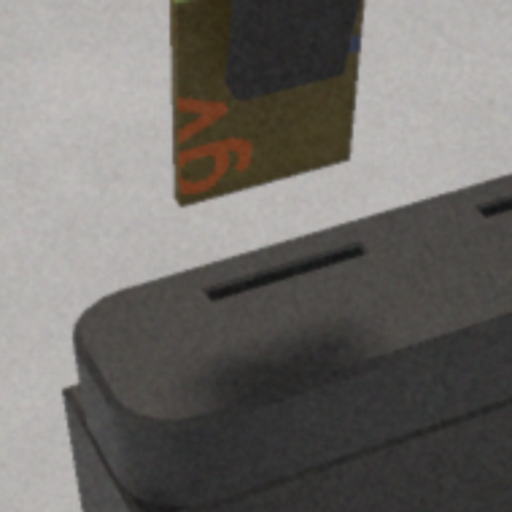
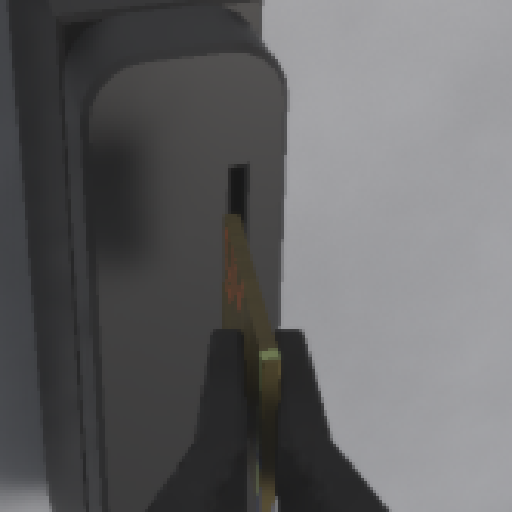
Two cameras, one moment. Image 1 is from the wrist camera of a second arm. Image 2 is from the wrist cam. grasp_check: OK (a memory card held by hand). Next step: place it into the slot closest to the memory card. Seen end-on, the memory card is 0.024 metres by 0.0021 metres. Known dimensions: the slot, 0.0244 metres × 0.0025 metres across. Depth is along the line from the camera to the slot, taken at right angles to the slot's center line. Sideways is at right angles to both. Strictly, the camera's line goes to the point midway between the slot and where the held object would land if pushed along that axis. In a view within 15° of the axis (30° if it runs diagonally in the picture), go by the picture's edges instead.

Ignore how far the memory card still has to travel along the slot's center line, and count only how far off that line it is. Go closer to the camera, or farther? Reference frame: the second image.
Farther.

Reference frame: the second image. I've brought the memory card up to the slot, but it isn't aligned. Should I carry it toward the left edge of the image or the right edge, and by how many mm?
The right edge, 4.5 mm

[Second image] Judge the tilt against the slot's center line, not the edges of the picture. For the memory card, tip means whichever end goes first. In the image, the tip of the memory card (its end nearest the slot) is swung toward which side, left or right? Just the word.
right

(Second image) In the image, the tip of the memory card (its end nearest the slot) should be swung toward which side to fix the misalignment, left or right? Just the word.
left

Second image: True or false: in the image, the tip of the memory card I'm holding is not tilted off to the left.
True
